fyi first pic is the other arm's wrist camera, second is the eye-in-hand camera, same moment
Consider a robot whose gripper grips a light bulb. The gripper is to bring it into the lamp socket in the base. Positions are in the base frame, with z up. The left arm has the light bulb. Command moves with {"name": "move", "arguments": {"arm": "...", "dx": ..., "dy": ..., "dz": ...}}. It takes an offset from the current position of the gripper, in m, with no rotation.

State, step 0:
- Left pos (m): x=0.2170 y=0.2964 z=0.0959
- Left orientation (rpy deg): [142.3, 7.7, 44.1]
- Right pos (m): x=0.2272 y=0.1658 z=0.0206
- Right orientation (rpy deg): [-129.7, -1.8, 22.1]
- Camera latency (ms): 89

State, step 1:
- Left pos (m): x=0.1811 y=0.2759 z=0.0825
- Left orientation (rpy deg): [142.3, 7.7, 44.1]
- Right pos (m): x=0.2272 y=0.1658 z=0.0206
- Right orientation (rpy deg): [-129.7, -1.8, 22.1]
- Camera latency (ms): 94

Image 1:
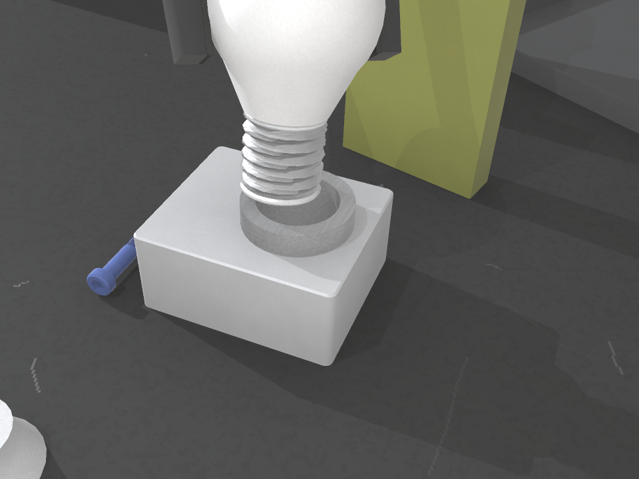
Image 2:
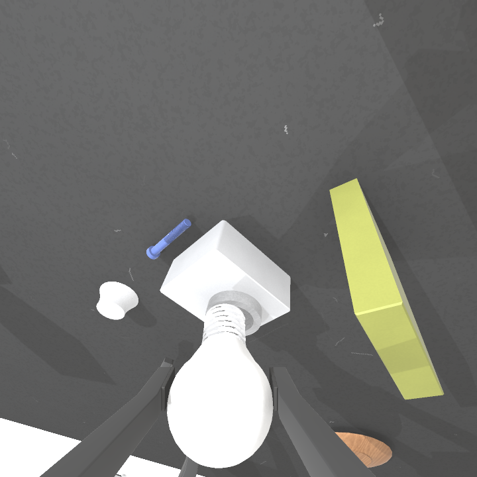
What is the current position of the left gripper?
x=0.1811 y=0.2759 z=0.0825
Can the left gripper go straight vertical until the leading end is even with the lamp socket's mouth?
{"name": "move", "arguments": {"arm": "left", "dx": 0.0000, "dy": 0.0000, "dz": -0.0024}}
